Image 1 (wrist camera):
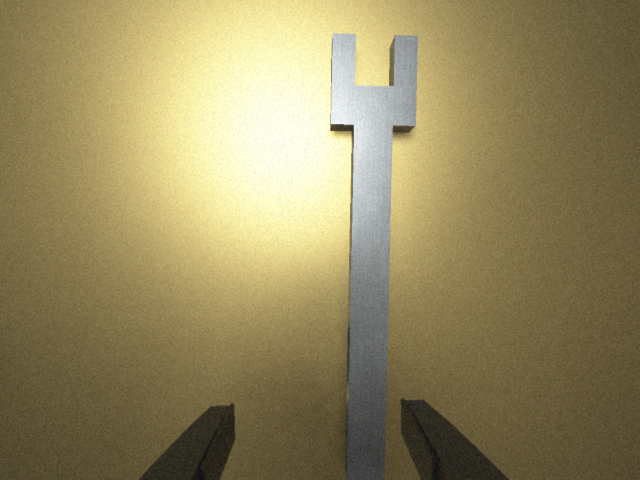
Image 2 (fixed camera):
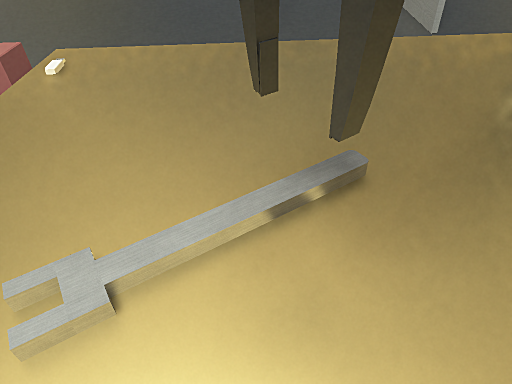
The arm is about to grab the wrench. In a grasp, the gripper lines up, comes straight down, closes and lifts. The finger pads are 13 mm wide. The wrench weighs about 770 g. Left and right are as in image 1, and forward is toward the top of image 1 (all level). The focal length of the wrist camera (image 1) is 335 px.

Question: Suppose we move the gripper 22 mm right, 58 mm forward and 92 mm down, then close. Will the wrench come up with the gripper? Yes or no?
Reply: Yes

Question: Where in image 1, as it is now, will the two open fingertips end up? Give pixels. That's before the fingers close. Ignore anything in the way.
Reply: (304, 246) and (398, 244)

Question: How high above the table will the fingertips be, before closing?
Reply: 5 mm
